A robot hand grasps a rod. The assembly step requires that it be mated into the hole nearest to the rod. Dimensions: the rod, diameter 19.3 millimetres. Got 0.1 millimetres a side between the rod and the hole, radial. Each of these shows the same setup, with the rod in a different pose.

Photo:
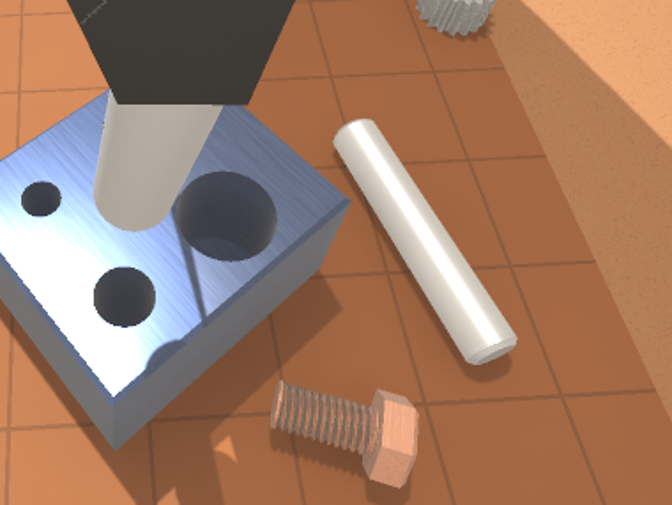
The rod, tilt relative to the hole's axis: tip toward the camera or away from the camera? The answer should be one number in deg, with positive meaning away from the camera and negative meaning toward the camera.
12.1
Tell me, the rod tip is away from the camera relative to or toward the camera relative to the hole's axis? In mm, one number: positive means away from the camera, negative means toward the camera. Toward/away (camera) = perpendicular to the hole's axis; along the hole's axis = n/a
0
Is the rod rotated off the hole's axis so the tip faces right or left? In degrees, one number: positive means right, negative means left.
-5.3

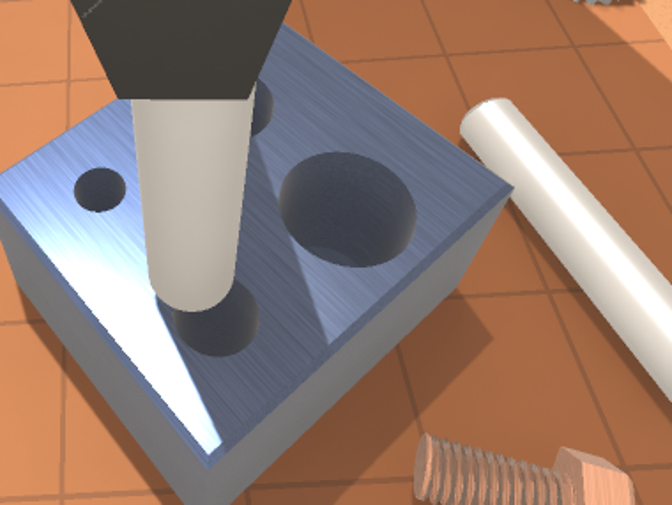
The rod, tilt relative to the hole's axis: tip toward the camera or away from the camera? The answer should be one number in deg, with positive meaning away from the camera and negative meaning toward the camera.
3.2
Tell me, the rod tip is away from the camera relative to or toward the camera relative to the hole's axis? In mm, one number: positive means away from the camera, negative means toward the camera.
6
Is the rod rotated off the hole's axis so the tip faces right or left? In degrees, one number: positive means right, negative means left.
-0.1

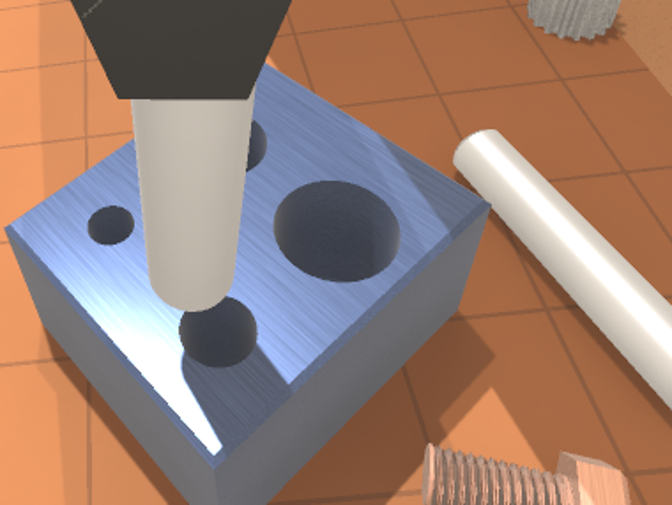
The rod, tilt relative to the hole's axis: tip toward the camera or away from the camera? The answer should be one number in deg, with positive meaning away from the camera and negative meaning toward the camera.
8.9
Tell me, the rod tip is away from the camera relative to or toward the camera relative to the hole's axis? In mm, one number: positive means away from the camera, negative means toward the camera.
1
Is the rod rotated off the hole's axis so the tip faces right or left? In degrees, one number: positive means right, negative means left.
-3.4

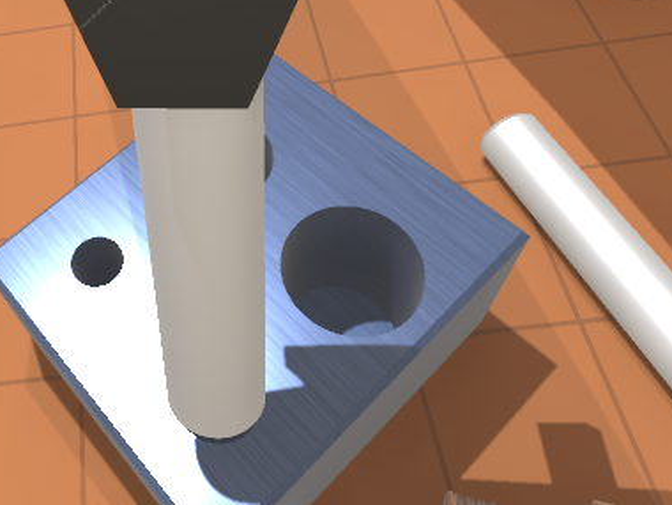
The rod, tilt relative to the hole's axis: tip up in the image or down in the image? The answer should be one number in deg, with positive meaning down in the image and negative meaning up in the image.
17.9
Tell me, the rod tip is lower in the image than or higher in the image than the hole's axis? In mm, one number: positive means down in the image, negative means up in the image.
5
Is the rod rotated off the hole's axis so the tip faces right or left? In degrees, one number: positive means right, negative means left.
-2.4

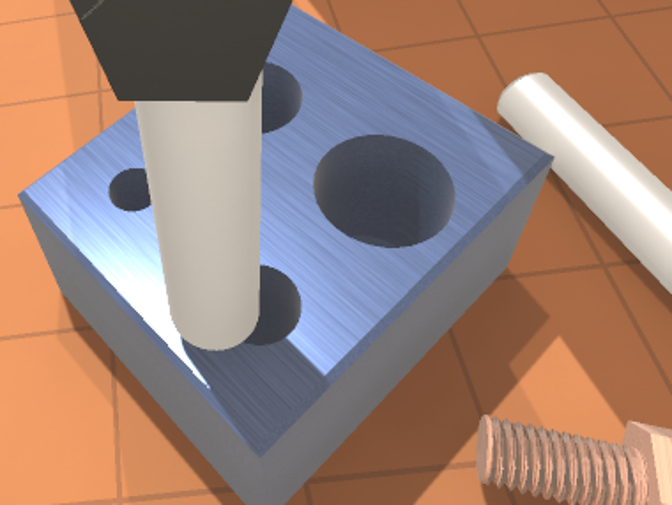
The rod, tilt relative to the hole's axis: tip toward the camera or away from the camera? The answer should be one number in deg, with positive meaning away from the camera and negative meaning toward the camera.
-1.1
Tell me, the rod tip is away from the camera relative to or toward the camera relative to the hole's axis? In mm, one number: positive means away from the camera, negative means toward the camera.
-4
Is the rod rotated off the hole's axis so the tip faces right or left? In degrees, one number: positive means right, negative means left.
-1.7

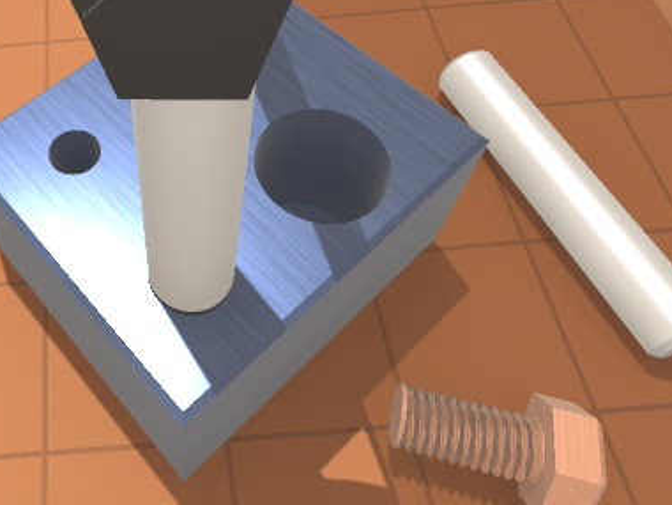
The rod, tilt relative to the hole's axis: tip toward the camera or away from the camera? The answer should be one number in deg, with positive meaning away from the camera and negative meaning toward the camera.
0.0
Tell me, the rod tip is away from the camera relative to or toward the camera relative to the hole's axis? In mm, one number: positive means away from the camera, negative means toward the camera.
0
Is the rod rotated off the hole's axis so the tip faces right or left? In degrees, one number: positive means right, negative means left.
0.0

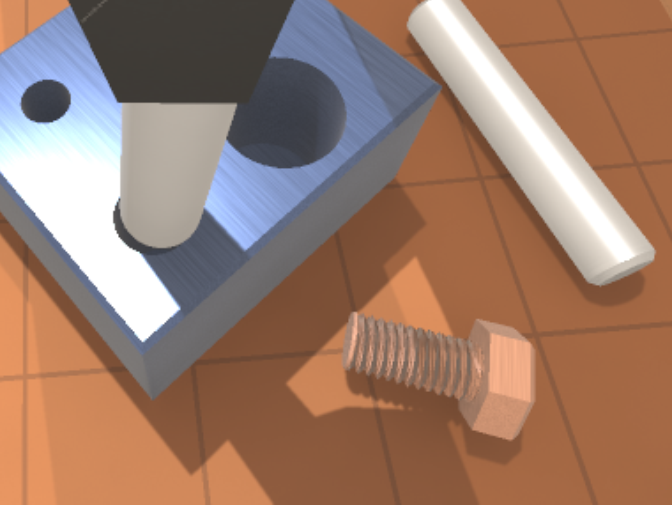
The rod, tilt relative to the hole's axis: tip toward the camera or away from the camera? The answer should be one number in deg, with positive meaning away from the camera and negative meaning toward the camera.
4.6
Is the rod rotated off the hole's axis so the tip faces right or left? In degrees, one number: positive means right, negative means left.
-4.6

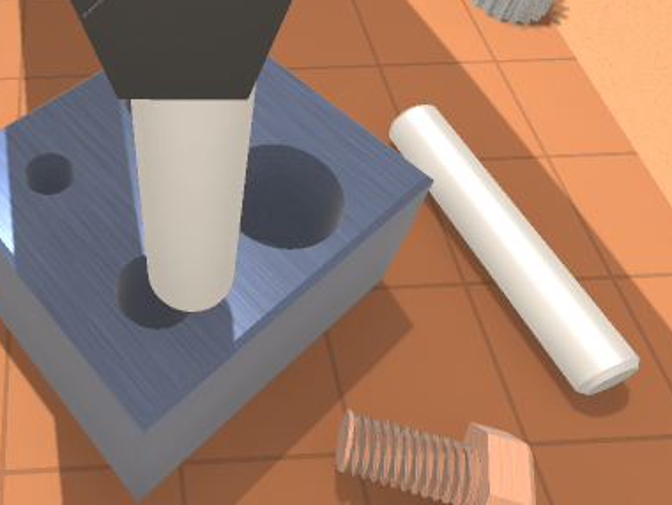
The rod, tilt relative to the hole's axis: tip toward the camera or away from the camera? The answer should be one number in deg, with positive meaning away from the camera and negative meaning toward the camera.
5.2
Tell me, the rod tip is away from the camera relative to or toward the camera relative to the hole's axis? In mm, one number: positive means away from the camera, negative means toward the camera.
-1
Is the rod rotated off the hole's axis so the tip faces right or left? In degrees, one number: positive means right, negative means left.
3.6
